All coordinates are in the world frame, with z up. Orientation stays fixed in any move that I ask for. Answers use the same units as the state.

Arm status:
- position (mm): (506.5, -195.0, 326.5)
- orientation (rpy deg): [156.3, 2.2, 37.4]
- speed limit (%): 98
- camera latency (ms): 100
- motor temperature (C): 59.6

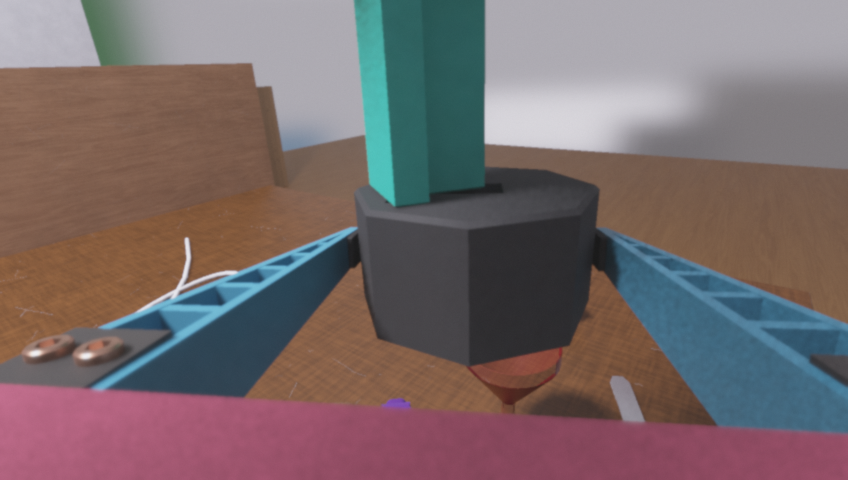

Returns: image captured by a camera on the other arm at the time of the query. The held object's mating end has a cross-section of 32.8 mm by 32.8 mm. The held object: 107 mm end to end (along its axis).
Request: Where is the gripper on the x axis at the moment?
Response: 506.5
